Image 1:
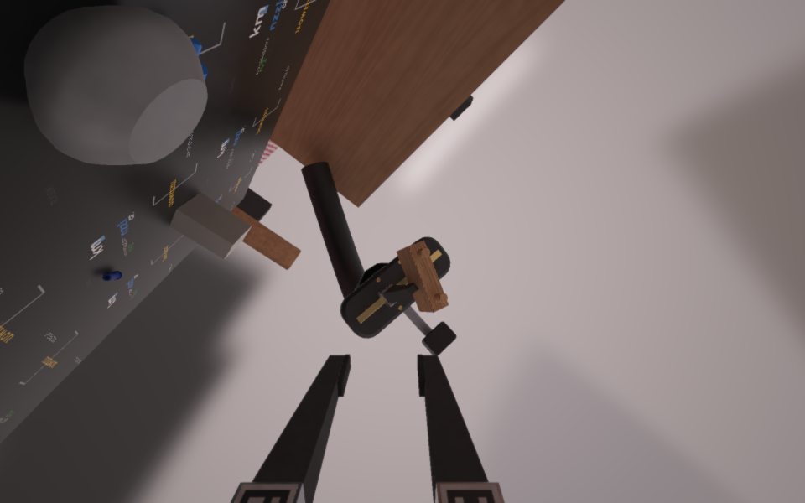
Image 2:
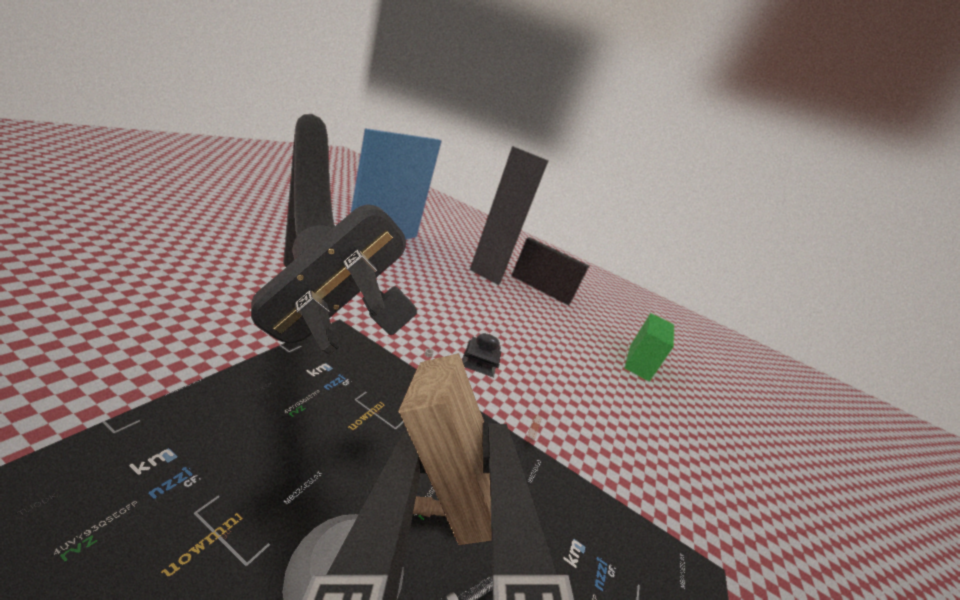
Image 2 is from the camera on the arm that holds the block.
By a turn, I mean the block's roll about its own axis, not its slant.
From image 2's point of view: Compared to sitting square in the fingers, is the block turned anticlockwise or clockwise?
anticlockwise
